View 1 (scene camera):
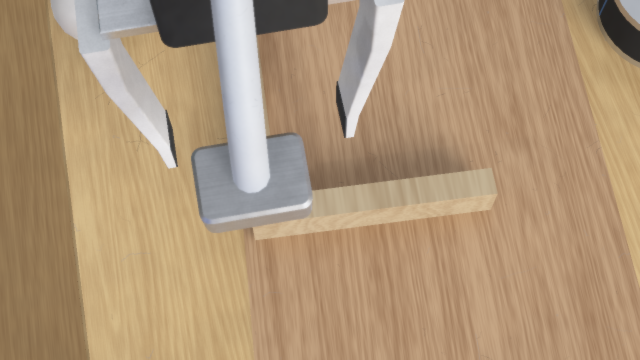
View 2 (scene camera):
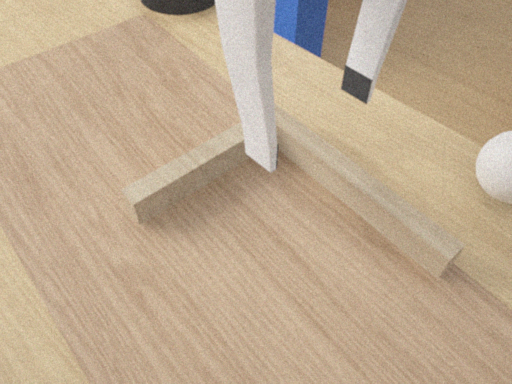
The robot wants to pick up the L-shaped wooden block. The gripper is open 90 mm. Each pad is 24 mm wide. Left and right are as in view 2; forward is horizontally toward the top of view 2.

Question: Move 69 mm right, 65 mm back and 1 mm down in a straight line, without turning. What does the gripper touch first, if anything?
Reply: Nothing
